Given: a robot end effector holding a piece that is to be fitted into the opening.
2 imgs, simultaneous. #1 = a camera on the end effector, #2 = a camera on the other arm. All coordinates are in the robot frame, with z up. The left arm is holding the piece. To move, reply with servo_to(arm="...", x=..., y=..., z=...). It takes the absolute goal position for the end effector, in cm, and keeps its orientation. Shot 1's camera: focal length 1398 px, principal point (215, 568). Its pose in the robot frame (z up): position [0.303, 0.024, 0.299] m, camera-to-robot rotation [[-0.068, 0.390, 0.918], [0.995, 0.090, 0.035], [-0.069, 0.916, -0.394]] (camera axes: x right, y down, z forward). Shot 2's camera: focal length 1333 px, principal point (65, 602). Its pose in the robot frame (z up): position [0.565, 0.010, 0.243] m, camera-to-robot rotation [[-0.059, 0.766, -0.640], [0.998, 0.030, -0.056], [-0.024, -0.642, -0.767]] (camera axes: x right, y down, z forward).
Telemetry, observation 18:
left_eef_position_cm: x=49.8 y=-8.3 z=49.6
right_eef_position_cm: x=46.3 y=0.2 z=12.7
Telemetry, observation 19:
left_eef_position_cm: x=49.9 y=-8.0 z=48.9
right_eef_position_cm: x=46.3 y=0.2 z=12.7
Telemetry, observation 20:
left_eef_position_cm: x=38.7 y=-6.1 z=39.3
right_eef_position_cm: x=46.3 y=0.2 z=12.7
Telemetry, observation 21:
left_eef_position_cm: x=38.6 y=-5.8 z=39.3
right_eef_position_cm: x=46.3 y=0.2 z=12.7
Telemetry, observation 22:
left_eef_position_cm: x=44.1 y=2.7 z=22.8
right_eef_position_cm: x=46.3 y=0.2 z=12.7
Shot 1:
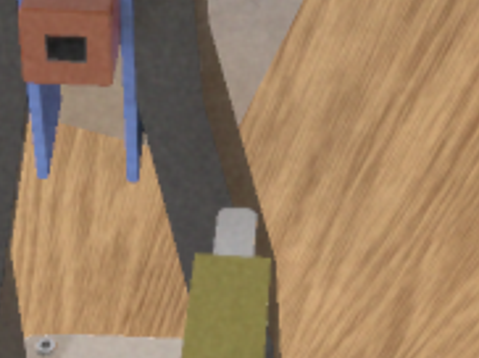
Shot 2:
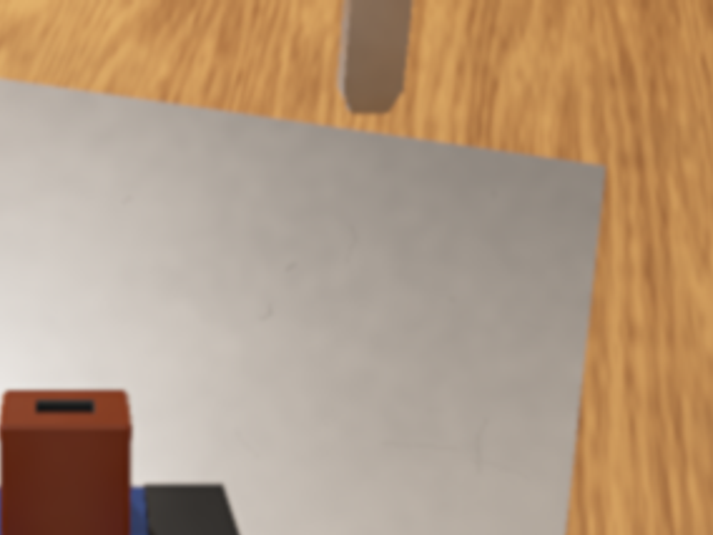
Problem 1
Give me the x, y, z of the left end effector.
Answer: x=44.1 y=2.7 z=22.8
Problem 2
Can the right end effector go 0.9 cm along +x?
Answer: servo_to(arm="right", x=47.2, y=0.2, z=12.7)
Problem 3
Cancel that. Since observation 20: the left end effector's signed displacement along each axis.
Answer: x=5.4 y=8.8 z=-16.5
